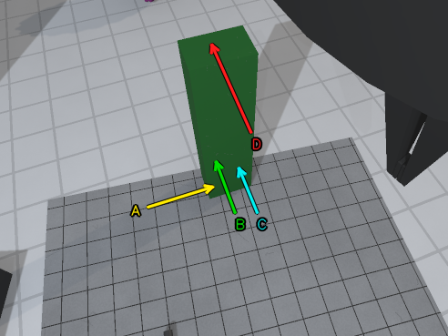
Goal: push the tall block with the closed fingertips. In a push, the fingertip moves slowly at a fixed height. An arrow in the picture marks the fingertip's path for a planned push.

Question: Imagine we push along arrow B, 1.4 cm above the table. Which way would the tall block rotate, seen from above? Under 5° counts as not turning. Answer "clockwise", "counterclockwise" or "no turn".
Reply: clockwise
